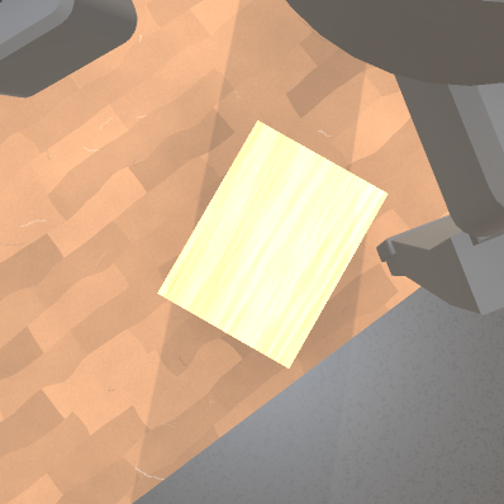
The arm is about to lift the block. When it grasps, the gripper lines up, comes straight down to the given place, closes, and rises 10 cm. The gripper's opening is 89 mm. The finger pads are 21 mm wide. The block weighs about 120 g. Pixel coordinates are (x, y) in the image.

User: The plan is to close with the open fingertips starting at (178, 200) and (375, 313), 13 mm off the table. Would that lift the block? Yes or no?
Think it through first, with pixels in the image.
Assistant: Way in: clear.
The fingers overlap it by 41 mm from their tips.
Width at the pads: 51 mm
Once gripped, the pads press on it head-on.
Weight: about 120 g
Center of mass: (272, 251), 1 mm horizontally from the middle of where it's gripped
The pads can hold that.
Answer: Yes
